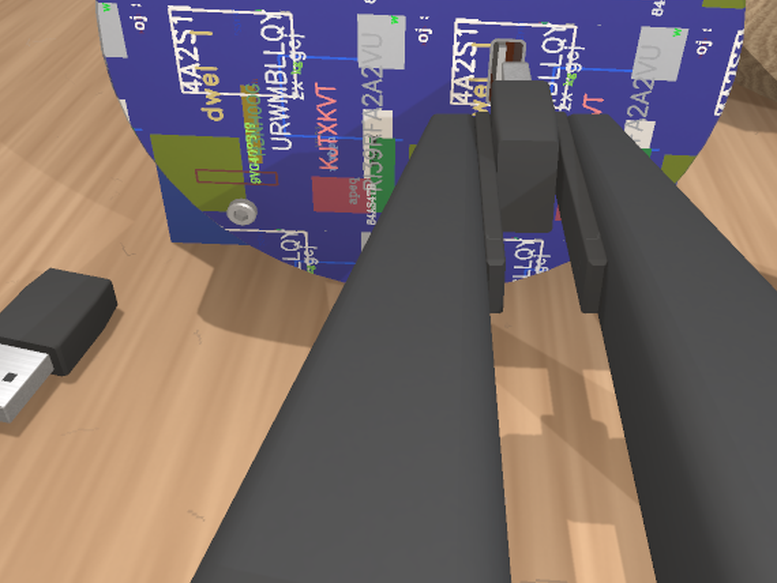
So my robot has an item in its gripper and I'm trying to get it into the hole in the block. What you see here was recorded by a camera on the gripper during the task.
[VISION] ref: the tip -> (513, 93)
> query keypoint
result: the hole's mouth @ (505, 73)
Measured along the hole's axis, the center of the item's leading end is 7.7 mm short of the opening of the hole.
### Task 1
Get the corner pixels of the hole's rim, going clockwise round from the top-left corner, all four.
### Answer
(494, 41), (523, 42), (516, 103), (488, 102)
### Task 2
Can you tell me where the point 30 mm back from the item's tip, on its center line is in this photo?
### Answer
(526, 187)
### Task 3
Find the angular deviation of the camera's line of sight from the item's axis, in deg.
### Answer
25 degrees
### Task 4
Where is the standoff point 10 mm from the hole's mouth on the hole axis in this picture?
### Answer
(509, 101)
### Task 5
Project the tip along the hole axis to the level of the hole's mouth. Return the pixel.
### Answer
(510, 72)
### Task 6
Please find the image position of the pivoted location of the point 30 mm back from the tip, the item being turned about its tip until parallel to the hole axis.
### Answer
(531, 204)
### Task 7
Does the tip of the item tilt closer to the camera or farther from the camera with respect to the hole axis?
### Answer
farther
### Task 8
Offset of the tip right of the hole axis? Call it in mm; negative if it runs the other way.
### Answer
1
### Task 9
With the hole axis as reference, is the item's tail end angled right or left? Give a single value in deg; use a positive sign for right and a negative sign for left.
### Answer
-1
